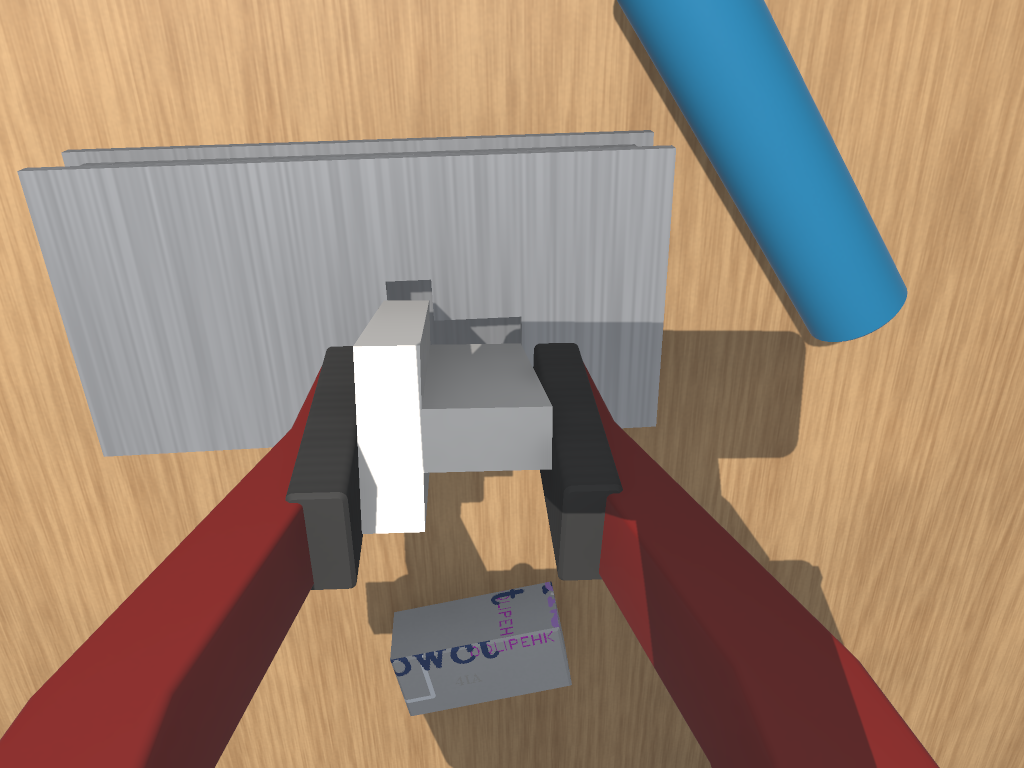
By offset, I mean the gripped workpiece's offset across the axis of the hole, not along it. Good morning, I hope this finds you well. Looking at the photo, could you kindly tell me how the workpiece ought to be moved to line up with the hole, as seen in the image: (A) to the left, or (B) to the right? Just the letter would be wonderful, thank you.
B

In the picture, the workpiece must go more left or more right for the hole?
More right

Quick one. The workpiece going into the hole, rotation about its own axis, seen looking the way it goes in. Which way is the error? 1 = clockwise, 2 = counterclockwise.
1

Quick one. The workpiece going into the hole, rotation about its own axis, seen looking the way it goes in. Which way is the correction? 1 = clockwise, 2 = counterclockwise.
2

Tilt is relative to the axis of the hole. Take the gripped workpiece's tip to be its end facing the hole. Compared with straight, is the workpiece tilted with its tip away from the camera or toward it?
It's tilted with its tip away from the camera.

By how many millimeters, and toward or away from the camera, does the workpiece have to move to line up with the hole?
2.0 mm toward the camera.
